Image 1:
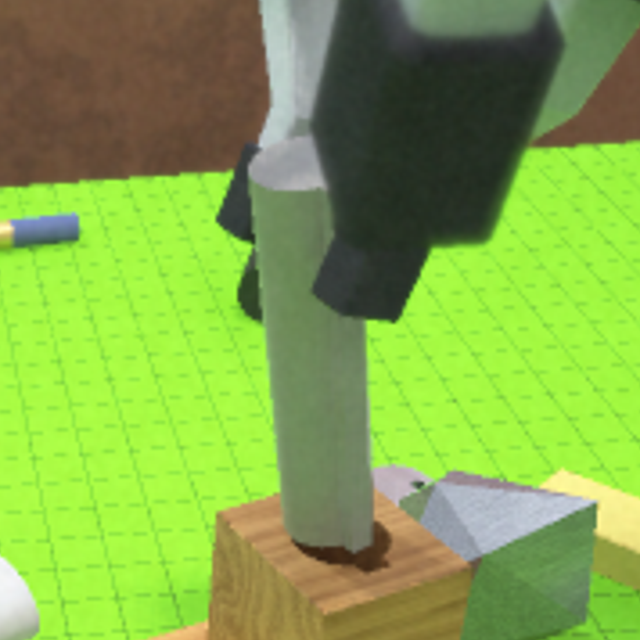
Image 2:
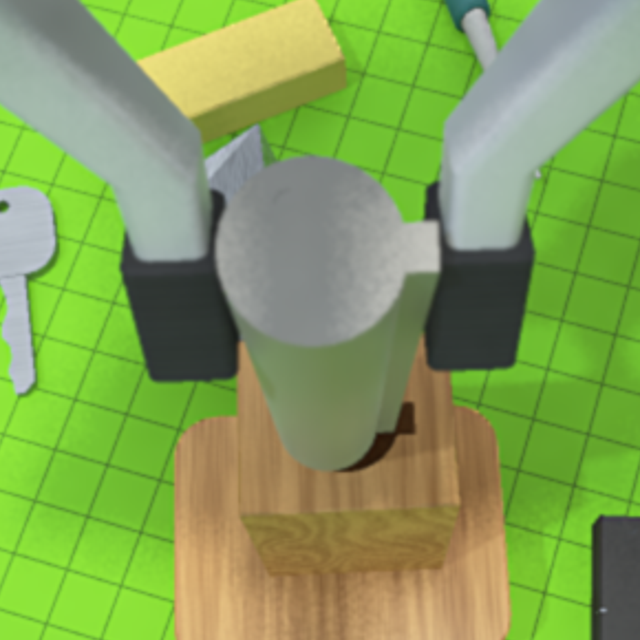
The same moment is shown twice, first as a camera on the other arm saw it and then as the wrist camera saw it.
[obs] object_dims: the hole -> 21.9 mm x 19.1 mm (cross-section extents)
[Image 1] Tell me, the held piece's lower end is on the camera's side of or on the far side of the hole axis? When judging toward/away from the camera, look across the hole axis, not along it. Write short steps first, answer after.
Image 1: tip at [328, 517], hole at [340, 537]
Image 2: tip at [326, 421], hole at [345, 421]
Let g be the gap along the axis, d the offset away from image 1's camera, and s the offset to the right in image 1
s ≈ -2.8 mm
In image 1 it looks 3.6 mm out along the axis: 0.83 g + 0.55 d = 3.6
In image 2 it looks -3.2 mm across the axis (right is positive): -0.76 d + 0.64 s = -3.2
Solving: g = 3.1 mm, d = 1.9 mm
Final answer: far side

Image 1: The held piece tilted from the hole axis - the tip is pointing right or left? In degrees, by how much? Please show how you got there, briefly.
Tip at [328, 517]
50 mm back along its center line: [312, 299]
If it were straight, that would be at [357, 278]
The difference has a component of 41.0 px left
At about 5.89 px/mm, that's 41.0 / 5.89 = 7.0 mm
Its back end leans asin(7.0 / 50) = 8° that way, so its tip points right
Final answer: right, 8°

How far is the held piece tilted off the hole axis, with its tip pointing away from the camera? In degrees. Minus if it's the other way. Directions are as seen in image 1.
8
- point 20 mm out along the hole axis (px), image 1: [352, 448]
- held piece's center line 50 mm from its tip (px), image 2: [319, 336]
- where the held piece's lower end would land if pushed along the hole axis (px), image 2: [327, 428]
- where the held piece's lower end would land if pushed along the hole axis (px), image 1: [326, 530]

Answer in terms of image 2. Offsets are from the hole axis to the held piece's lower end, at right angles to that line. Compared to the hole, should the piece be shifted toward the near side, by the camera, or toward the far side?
Toward the far side, 0.9 mm.

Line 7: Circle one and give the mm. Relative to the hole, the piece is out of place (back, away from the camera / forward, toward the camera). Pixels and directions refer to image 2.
Forward, toward the camera, 0.9 mm
